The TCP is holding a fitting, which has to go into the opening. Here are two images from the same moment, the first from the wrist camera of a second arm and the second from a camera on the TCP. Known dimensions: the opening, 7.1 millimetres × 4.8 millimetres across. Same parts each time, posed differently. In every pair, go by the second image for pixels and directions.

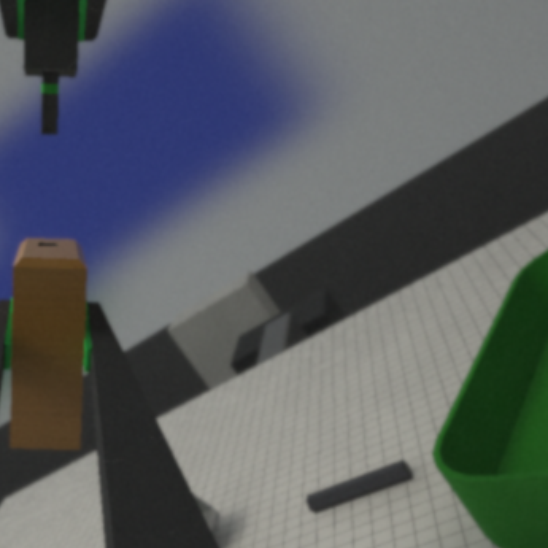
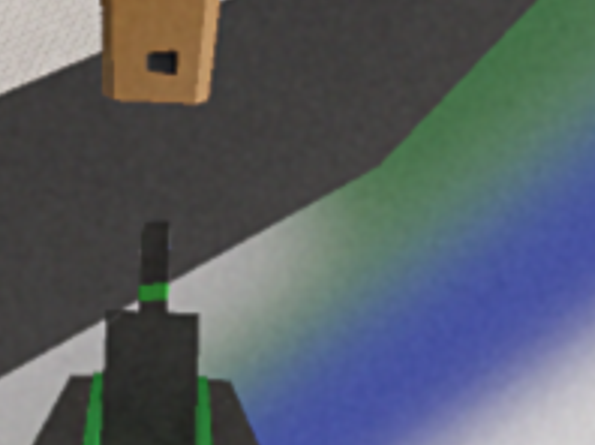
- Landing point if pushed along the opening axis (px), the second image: (164, 58)
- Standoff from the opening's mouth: 26.4 mm

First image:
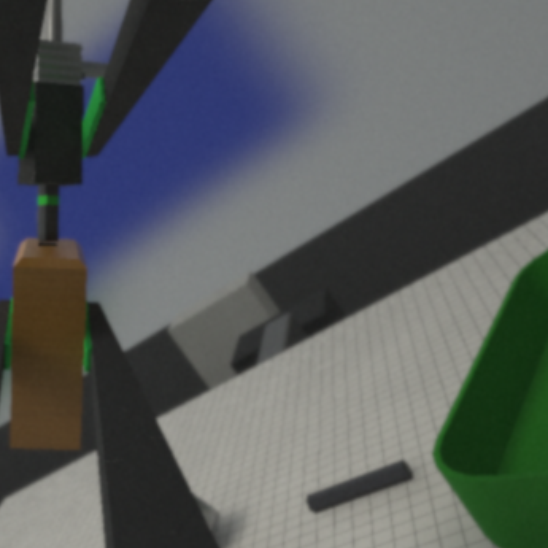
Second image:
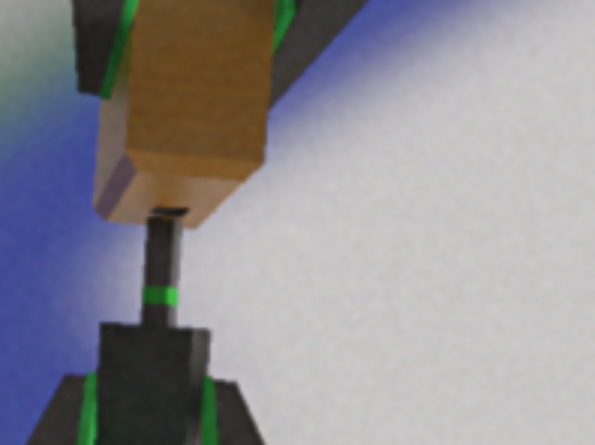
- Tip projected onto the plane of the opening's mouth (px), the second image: (164, 216)
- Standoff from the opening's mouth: 0.4 mm
